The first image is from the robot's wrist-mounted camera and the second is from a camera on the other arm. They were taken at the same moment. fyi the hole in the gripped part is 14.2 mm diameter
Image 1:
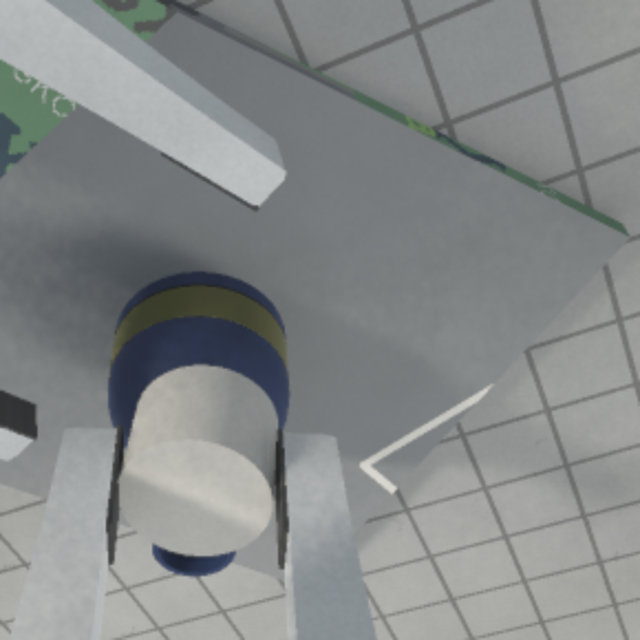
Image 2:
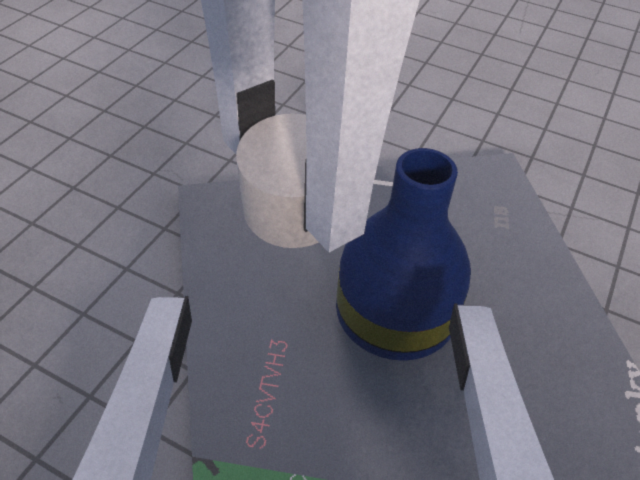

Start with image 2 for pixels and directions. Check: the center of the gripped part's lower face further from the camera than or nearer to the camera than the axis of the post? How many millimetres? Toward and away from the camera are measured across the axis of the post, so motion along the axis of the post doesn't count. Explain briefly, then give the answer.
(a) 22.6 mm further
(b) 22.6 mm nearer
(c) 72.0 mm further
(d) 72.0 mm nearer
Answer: Image 2: leading end at (293, 207), post at (427, 167)
Image 1: leading end at (207, 422), post at (193, 551)
Let g be the gap along the axis, d the offset away from image 2's camera, and s the offset to the right in image 2
s ≈ -25.7 mm
In image 2 it looks -12.1 mm out along the axis: 0.76 g + 0.65 d + 0.08 s = -12.1
In image 1 it looks 1.2 mm across the axis (right is positive): 0.73 d - 0.69 s = 1.2
Solving: g = 6.2 mm, d = -22.6 mm
Answer: b

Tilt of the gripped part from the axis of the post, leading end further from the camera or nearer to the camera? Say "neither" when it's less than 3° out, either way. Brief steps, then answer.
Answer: If it were straight, the gripped part would be seen about 44° from end-on
It's seen about 37° from end-on
Its rear end leans 44 - 37 = 7° nearer to the camera, so its leading end points further from the camera
Answer: further

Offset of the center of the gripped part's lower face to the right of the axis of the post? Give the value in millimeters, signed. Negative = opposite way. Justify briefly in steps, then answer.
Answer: Leading end at (293, 207), post at (427, 167)
Gap along the axis ≈ 6.1 mm
Pushed straight on, it lands at (293, 229)
Its miss has a component of 124.7 px to the left
Scale that way ≈ 4.85 px/mm
Offset = 124.7 / 4.85 = 25.7 mm
Answer: -25.7

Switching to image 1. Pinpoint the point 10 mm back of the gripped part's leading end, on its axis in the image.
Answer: (198, 472)

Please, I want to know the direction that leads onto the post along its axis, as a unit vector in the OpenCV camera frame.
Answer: [0.02, -0.63, 0.78]

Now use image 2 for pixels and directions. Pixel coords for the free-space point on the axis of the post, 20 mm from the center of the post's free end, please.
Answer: (443, 90)

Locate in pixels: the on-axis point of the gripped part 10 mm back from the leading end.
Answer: (292, 172)

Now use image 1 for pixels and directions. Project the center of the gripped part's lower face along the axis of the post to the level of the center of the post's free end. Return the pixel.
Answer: (207, 390)
